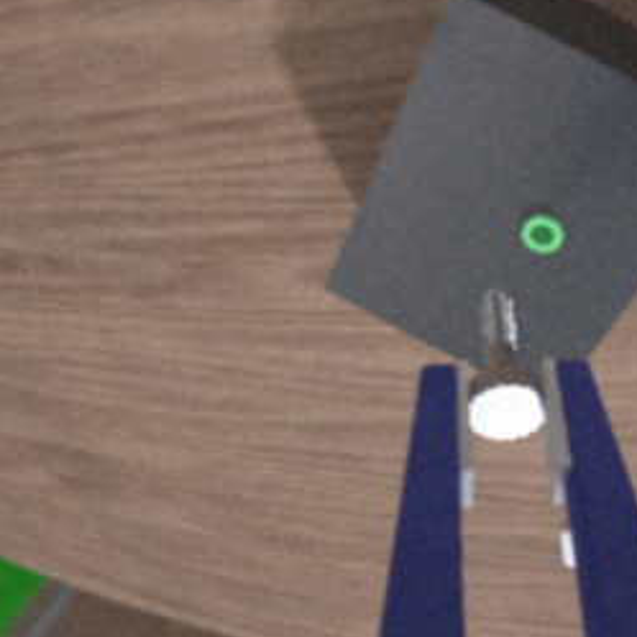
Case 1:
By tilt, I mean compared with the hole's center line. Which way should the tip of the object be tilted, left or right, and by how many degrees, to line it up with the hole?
Right, 17 degrees
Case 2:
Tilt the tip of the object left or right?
Right
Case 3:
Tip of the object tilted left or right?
Left
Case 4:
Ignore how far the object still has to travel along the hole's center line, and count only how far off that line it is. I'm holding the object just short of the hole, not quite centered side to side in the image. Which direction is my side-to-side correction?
Rightward.
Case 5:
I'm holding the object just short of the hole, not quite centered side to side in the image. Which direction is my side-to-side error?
Leftward.
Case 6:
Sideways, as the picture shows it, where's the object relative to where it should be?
Too far left
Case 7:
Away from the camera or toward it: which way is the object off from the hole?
away
